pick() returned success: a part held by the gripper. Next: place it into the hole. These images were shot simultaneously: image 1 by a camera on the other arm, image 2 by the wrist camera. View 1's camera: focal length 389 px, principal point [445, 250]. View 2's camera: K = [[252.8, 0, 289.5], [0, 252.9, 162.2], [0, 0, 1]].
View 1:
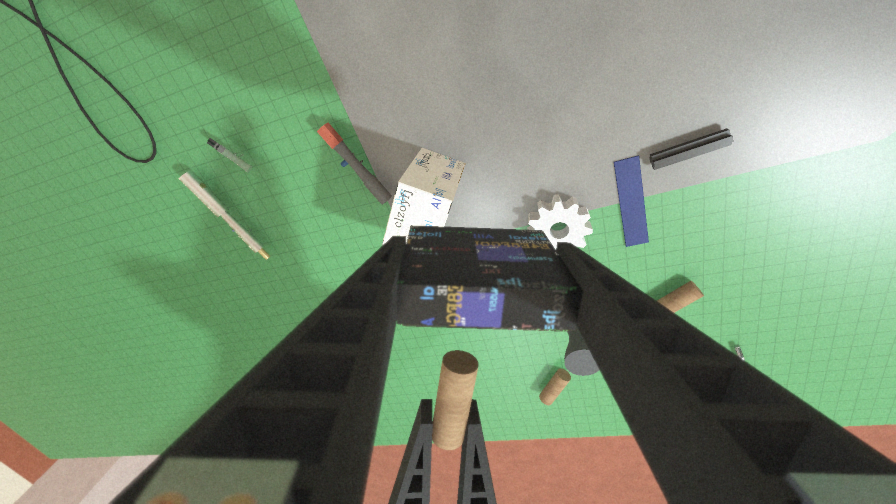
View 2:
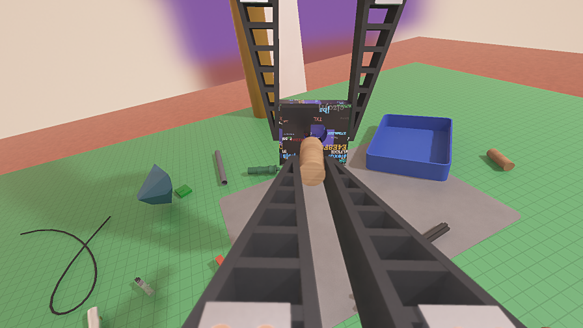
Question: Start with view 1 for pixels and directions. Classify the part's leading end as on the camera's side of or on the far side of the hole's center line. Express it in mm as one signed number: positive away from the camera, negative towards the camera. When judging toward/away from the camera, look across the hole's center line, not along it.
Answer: -1
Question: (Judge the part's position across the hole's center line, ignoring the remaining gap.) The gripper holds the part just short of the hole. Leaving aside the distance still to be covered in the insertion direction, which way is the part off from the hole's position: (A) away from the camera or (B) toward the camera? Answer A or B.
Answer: B
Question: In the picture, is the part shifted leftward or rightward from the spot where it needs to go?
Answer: It's shifted leftward.
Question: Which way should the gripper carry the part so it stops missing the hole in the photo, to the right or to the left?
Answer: It should carry it to the right.
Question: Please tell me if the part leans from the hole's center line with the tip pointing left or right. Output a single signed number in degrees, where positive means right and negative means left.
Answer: 5
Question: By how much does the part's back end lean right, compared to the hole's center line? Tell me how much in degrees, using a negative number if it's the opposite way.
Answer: -5
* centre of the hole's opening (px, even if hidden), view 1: [481, 296]
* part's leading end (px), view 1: [460, 361]
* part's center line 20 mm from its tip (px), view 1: [453, 401]
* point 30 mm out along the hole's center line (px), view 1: [475, 363]
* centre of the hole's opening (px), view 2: [315, 134]
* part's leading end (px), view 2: [311, 146]
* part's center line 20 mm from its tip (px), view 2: [311, 159]
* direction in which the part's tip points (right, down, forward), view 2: [0.07, -0.42, 0.91]
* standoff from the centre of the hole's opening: 29 mm
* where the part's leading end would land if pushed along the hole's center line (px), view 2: [307, 132]
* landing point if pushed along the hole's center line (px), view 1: [465, 297]
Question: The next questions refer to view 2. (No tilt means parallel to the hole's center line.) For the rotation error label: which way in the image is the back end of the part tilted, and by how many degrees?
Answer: Left, 5°
